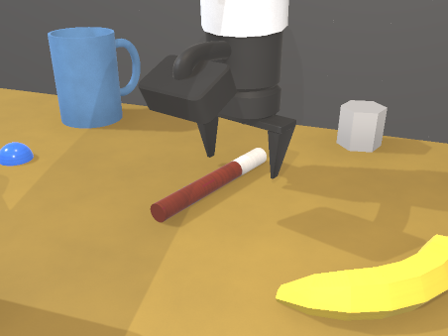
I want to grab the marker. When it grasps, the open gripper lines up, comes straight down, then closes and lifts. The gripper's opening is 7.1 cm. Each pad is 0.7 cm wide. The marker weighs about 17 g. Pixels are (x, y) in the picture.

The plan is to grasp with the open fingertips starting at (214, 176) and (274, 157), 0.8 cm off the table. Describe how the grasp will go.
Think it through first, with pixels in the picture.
Way in: a finger hits the marker at (216, 170).
Answer: A finger hits the marker on the way in.
